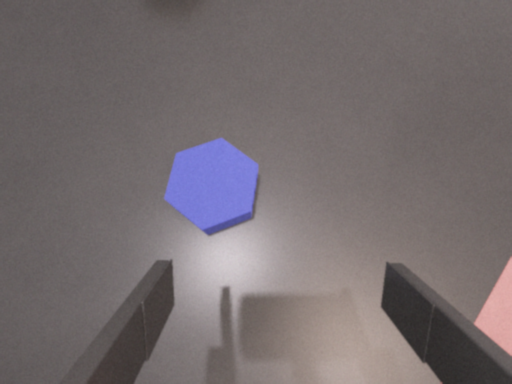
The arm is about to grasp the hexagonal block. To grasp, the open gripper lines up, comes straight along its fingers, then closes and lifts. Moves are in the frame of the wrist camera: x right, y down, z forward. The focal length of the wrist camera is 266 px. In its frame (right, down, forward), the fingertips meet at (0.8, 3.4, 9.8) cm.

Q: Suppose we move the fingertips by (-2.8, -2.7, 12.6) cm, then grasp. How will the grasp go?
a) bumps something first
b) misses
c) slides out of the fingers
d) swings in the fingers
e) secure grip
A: a

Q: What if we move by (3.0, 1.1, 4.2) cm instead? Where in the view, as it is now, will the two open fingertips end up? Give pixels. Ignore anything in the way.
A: (256, 276) and (402, 277)

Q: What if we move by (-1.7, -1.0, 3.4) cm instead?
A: (160, 238) and (316, 241)

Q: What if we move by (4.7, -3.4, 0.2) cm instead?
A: (300, 188) and (505, 191)

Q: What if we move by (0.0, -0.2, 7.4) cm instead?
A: (209, 239) and (328, 241)

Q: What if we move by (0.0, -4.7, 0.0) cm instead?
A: (173, 152) and (383, 155)

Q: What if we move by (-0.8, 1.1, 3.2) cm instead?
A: (178, 281) and (335, 283)

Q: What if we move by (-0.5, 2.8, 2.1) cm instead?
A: (176, 328) and (349, 330)

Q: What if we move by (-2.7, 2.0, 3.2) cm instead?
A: (138, 301) and (296, 302)
